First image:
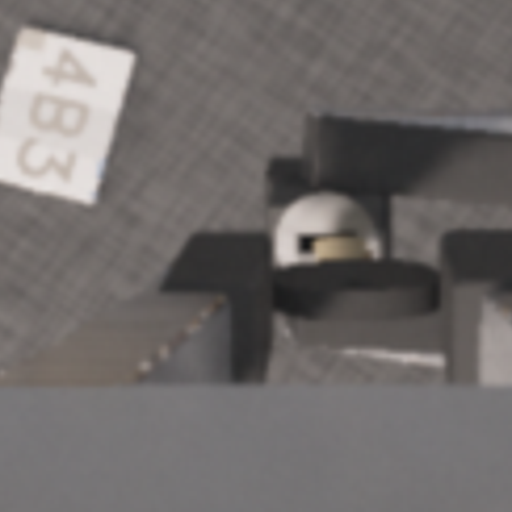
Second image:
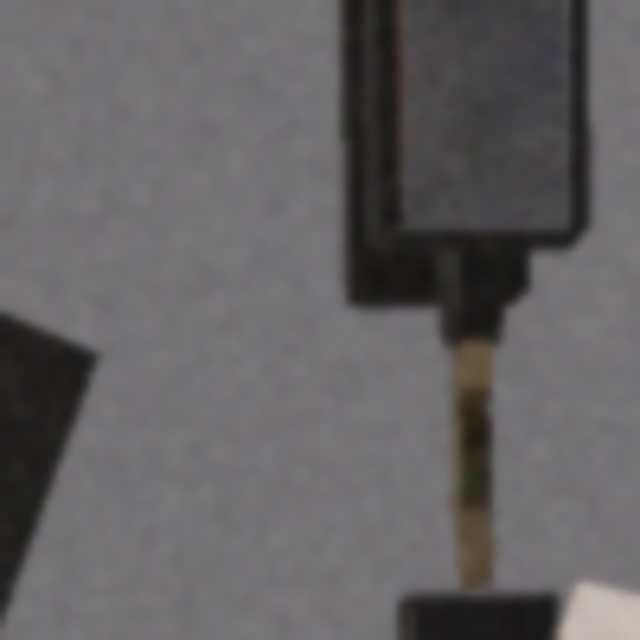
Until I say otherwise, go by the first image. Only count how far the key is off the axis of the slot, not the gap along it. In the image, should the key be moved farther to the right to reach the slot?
No
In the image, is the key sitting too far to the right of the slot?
Yes
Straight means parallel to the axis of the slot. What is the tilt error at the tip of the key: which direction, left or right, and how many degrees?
Left, 4°
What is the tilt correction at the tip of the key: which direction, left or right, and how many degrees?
Right, 4°
